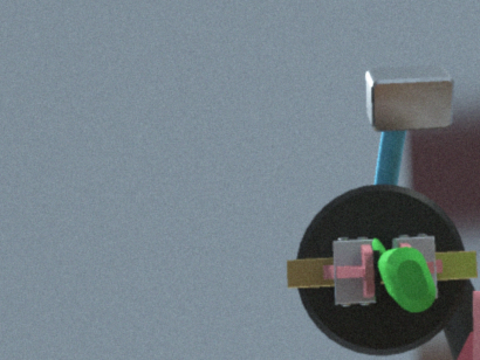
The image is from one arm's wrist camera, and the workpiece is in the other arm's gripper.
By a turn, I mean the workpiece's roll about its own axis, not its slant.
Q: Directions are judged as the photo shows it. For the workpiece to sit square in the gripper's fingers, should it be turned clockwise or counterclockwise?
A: clockwise
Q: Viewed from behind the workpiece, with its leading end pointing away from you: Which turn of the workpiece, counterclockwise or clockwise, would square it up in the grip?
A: counterclockwise
